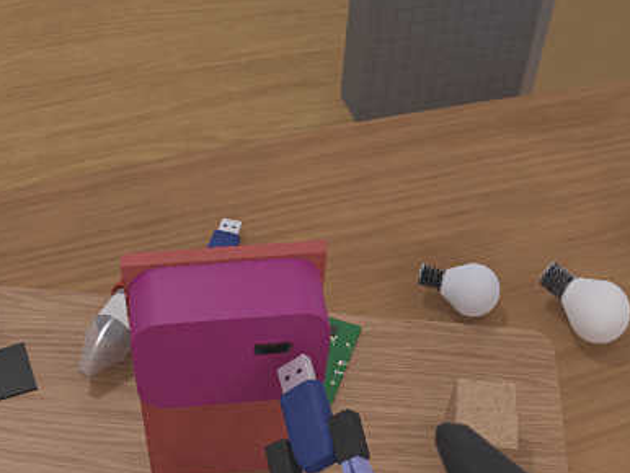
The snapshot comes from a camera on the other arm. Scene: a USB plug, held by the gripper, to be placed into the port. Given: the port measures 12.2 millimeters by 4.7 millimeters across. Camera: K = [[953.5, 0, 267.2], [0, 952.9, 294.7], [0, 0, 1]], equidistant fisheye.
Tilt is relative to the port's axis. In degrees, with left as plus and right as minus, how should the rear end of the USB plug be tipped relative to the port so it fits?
+5.3°
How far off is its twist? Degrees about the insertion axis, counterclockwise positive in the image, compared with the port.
+38.8
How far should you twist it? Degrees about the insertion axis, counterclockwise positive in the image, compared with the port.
-38.8
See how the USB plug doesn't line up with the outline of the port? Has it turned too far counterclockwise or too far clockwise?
counterclockwise
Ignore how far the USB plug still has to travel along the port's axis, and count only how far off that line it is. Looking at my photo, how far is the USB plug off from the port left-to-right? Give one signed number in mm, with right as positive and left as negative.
+6.5 mm
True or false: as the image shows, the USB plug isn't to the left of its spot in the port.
True
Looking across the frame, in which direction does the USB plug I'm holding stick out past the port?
To the right.
